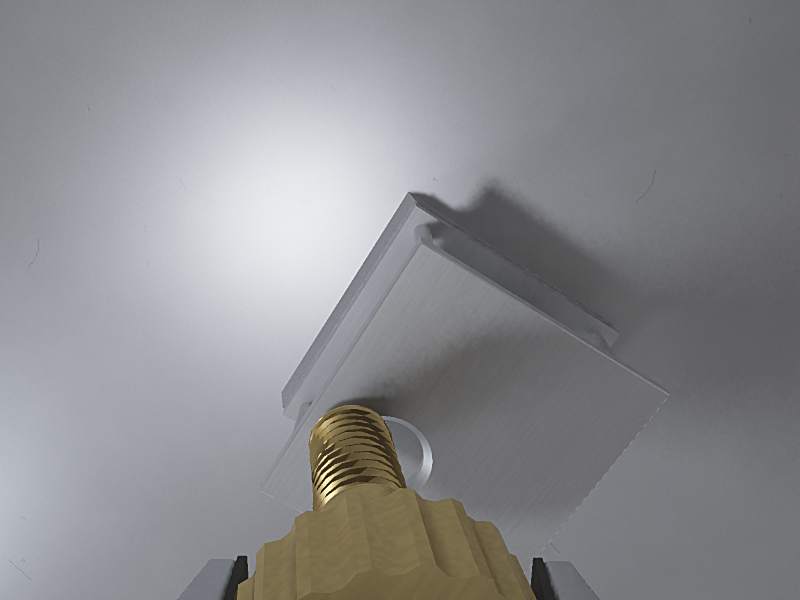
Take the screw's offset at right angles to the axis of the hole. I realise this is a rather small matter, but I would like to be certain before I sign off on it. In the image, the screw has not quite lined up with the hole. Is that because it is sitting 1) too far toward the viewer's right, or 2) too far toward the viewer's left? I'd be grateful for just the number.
2

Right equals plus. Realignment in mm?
8.1 mm

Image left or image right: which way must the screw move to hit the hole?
Image right

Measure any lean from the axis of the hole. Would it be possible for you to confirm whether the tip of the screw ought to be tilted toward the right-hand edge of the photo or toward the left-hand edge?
It ought to be tilted toward the right-hand edge.

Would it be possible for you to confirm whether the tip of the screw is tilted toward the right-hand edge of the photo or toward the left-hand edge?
It is tilted toward the left-hand edge.

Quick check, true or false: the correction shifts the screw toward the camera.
False

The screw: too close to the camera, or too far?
Too close
